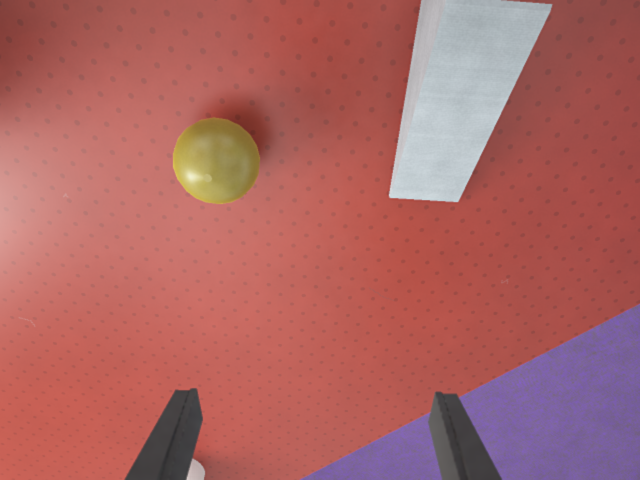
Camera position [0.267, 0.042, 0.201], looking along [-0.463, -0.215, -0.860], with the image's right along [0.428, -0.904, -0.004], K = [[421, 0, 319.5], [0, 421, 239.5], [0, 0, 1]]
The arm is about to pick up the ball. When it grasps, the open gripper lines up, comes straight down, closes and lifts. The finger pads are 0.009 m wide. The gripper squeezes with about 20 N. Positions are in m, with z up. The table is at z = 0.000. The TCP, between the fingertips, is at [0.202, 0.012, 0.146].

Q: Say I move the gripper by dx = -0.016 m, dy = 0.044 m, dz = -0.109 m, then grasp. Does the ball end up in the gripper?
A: No
